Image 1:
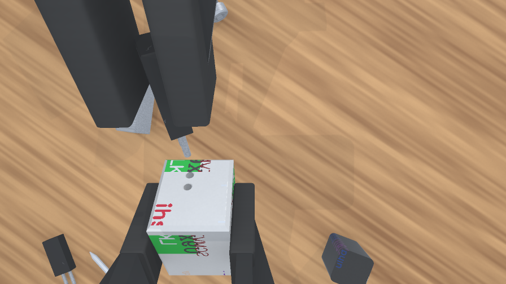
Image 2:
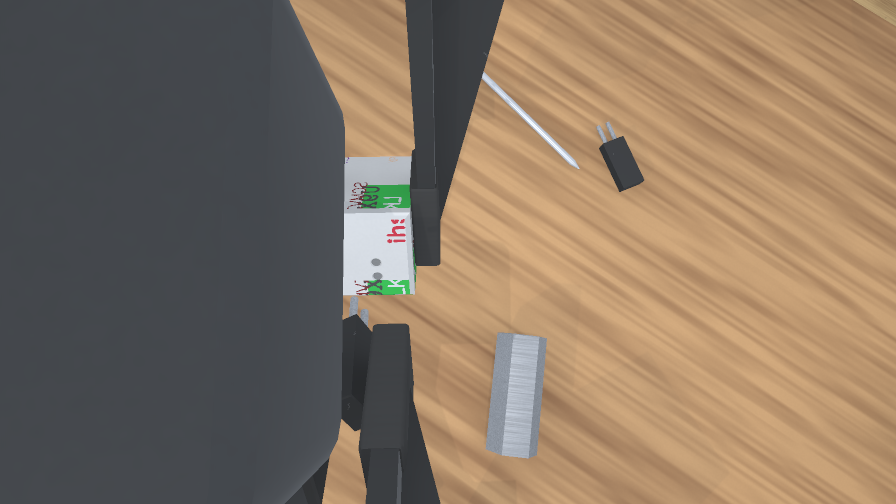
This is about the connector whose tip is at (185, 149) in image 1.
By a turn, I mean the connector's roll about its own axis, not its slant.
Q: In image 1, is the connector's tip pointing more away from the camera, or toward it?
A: Away

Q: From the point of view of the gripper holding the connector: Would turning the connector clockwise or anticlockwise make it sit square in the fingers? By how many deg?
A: Clockwise, 25°
